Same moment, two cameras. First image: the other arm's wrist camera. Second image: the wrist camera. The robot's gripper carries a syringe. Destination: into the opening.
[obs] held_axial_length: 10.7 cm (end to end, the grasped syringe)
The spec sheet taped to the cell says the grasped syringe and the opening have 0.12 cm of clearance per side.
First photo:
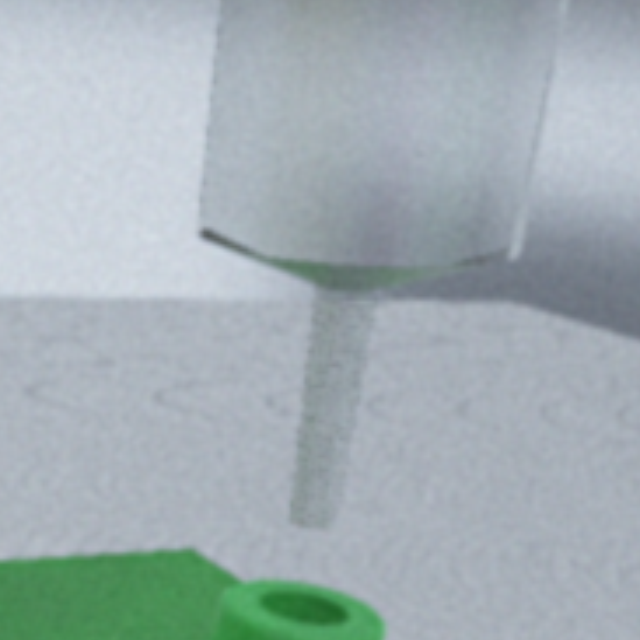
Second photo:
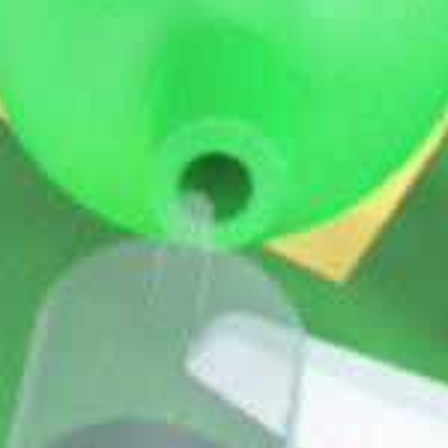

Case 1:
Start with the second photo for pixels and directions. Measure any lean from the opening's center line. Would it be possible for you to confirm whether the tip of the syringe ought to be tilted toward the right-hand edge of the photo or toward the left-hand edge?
It ought to be tilted toward the left-hand edge.
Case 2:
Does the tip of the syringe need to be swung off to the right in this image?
No.
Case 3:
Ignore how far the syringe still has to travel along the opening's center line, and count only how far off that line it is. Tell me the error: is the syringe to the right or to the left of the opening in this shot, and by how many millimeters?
To the left, 2 millimeters
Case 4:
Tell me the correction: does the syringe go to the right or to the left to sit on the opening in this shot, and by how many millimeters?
To the right, 2 millimeters
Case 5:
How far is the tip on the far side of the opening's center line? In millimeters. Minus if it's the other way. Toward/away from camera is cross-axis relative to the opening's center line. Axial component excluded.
-1
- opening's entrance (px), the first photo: [303, 607]
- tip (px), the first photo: [312, 522]
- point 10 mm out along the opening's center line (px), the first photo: [332, 479]
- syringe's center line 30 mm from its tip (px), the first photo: [376, 87]
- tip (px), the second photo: [191, 211]
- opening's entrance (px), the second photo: [214, 188]
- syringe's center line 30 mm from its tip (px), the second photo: [155, 436]
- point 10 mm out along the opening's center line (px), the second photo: [210, 250]
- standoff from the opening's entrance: 6 mm
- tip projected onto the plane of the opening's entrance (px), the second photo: [194, 174]
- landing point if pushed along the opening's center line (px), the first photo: [296, 596]
